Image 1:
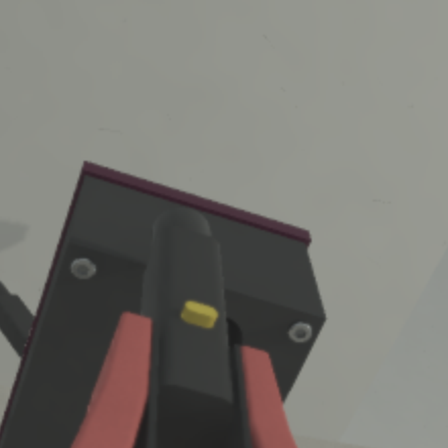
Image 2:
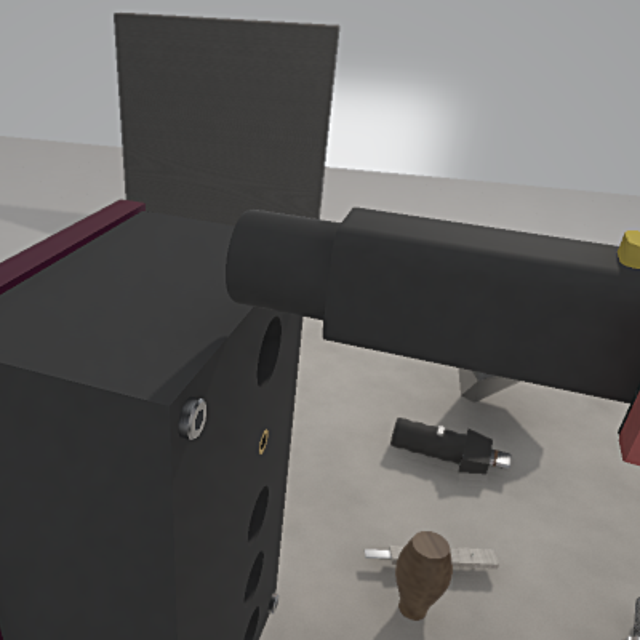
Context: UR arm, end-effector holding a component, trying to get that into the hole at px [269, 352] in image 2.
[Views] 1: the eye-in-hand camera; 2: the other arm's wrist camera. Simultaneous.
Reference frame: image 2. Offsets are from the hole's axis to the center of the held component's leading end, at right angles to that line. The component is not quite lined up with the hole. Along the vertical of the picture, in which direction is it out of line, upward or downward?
Upward
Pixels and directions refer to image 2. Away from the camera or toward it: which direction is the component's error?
Toward the camera.
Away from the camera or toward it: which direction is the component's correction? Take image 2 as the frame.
Away from the camera.
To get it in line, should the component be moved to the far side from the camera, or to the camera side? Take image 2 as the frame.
To the far side from the camera, 29.8 mm.
